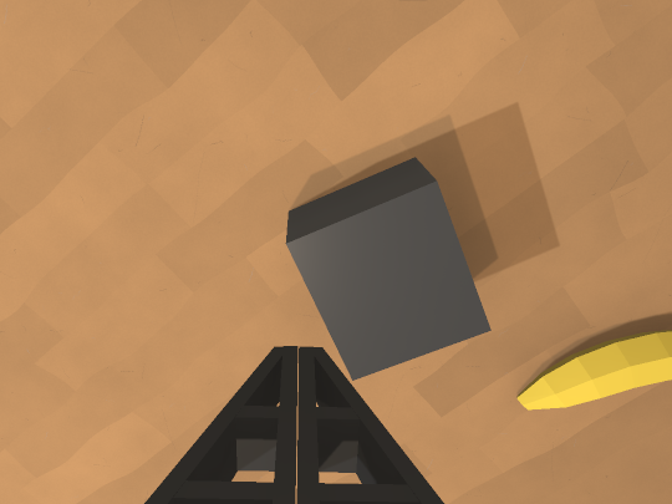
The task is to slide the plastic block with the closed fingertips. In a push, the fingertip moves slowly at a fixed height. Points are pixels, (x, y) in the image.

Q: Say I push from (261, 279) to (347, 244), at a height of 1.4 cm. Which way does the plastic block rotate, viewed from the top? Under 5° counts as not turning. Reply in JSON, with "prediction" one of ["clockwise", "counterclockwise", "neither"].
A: {"prediction": "clockwise"}
